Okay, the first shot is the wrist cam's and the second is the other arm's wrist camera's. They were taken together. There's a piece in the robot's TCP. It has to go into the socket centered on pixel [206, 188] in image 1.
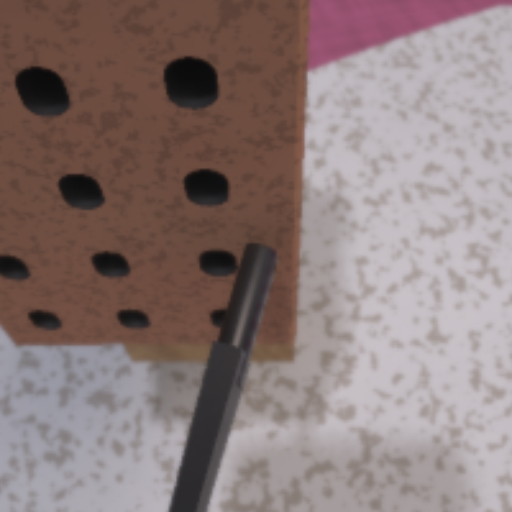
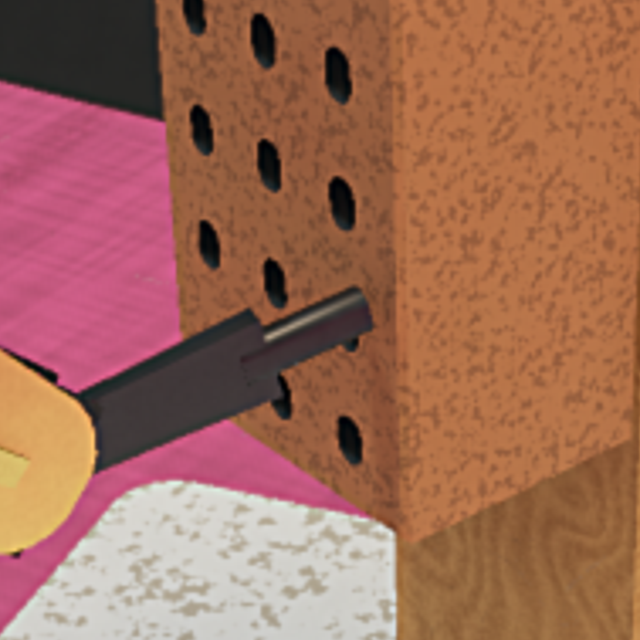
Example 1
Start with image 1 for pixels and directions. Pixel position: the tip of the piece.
(262, 251)

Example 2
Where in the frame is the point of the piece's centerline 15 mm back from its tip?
(221, 393)

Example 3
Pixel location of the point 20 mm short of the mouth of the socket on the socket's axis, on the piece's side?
(195, 393)

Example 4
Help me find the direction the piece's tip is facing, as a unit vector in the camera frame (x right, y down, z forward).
[0.26, -0.95, 0.15]

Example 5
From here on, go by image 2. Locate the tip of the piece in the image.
(364, 307)

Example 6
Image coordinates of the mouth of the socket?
(342, 204)

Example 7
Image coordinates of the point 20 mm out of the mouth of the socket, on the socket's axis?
(176, 267)

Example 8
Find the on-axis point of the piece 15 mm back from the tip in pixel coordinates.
(228, 369)

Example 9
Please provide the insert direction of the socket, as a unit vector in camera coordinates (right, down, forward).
[0.81, -0.31, 0.49]

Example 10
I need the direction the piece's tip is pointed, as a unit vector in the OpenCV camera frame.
[0.90, -0.40, 0.16]

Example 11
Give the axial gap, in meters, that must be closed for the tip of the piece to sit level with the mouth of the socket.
0.0014 m

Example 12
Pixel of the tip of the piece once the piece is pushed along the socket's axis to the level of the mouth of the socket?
(375, 302)

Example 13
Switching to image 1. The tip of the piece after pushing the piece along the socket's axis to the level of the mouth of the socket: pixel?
(262, 240)

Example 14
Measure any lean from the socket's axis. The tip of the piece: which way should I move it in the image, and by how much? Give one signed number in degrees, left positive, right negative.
14°

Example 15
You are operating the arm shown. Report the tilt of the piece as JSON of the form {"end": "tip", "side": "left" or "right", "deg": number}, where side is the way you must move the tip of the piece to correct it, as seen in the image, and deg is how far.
{"end": "tip", "side": "left", "deg": 14}

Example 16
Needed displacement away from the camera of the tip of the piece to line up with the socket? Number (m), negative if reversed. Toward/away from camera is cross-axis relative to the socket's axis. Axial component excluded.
-0.0087

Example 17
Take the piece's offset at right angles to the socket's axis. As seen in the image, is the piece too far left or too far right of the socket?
Too far right

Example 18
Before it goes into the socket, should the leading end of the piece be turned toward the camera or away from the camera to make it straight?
away

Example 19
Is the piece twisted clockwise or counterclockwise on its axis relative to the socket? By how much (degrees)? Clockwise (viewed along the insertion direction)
0°

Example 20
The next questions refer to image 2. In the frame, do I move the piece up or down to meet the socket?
up

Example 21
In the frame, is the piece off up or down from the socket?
down
